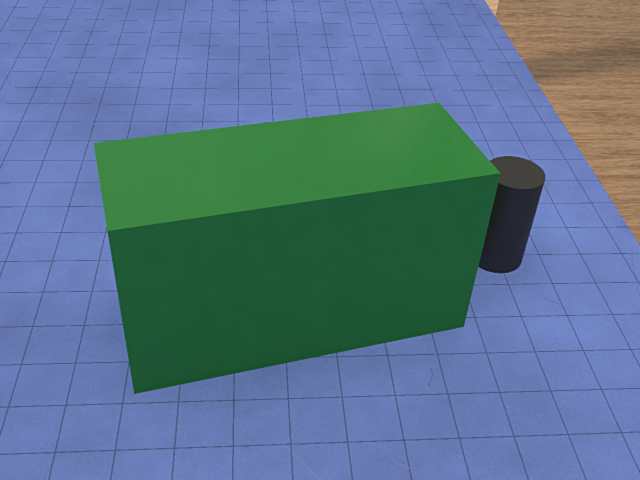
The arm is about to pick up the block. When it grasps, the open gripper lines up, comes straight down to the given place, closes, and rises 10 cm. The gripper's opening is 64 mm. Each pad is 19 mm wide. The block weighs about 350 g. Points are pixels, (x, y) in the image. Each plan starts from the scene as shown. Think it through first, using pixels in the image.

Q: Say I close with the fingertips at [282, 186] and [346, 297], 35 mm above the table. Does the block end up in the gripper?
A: Way in: clear.
The fingers overlap it by 34 mm from their tips.
Width at the pads: 47 mm
Once gripped, the pads press on it head-on.
Weight: about 350 g
Center of mass: [293, 242], 7 mm horizontally from the middle of where it's gripped
The pads can hold that.
Answer: Yes

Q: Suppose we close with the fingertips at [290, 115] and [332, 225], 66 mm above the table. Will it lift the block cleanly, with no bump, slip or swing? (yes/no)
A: Way in: clear.
The fingers overlap it by 3 mm from their tips.
Width at the pads: 47 mm
Once gripped, the pads press on it about 5° from head-on.
Weight: about 350 g
Center of mass: [293, 242], 4 mm horizontally from the middle of where it's gripped
The pads can hold that.
Answer: yes
